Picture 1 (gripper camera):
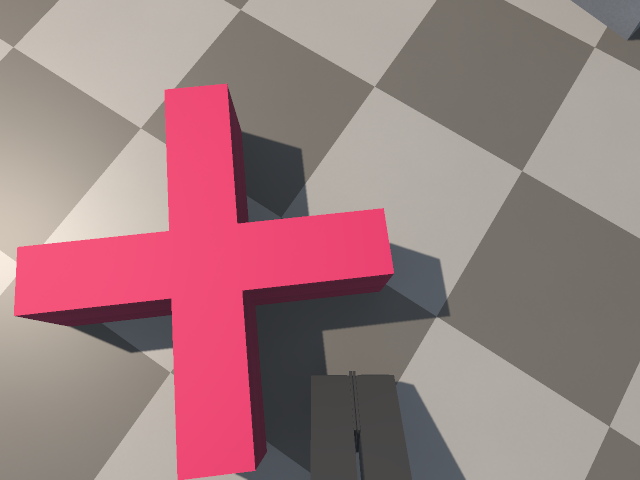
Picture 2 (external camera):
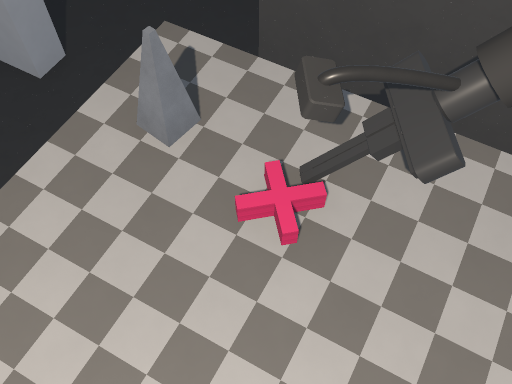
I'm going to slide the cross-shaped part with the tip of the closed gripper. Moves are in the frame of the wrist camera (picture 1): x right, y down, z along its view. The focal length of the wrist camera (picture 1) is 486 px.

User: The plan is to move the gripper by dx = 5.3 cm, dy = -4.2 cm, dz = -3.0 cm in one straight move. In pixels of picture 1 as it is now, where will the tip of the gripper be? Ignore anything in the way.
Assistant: (610, 226)

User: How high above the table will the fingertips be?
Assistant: 4.5 cm

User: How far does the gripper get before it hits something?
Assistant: All the way
